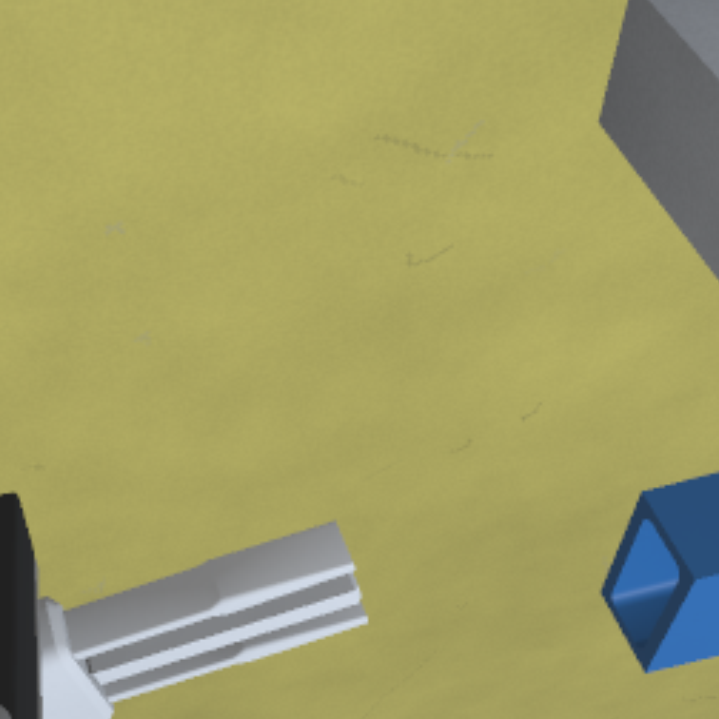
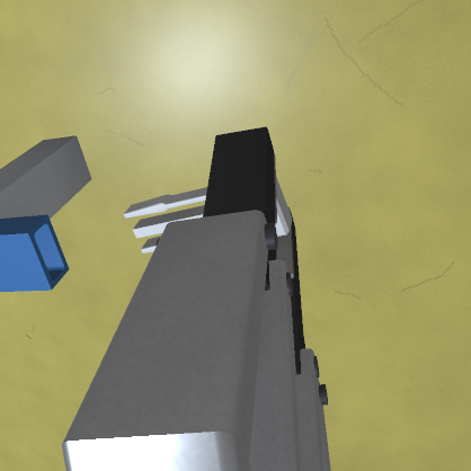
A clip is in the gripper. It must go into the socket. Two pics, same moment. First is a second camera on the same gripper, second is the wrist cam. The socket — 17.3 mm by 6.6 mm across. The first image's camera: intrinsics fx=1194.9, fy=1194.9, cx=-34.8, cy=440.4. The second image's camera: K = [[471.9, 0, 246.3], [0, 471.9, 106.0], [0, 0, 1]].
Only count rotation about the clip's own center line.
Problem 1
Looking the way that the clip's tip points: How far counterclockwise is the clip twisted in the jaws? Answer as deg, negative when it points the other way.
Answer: -18
